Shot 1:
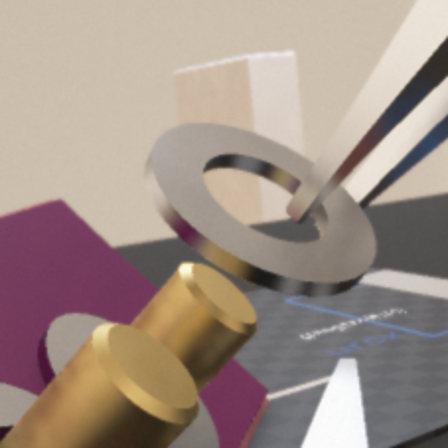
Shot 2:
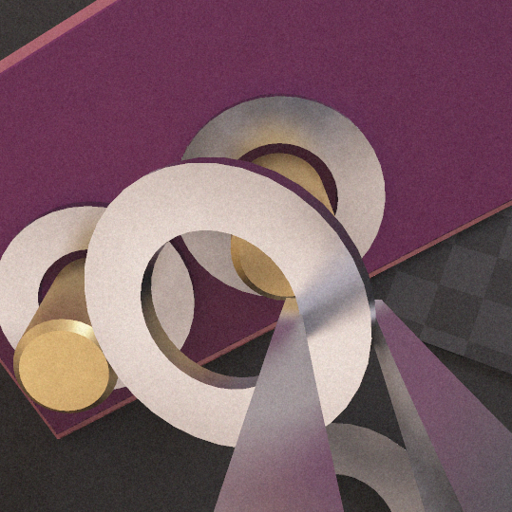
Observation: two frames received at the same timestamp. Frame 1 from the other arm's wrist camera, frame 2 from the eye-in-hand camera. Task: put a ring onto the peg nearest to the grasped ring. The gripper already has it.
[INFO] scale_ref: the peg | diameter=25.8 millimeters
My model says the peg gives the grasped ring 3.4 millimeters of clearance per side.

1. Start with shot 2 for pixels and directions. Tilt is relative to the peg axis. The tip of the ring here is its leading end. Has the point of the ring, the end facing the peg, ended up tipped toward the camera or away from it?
Away from it
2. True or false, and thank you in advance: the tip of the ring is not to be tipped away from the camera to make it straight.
True
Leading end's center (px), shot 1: (258, 211)
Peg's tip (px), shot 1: (224, 293)
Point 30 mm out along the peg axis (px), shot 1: (300, 207)
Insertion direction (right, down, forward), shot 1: [-0.65, 0.73, 0.21]
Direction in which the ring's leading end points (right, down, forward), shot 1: [-0.43, 0.76, 0.48]
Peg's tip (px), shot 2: (287, 252)
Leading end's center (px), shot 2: (225, 301)
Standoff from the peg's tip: 25 mm
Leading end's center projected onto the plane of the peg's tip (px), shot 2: (227, 253)
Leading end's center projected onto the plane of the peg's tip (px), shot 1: (193, 285)
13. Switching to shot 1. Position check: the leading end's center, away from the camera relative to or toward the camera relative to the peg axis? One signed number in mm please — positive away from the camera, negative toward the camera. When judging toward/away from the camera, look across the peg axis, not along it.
-12
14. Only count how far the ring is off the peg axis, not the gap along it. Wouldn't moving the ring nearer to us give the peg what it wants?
No
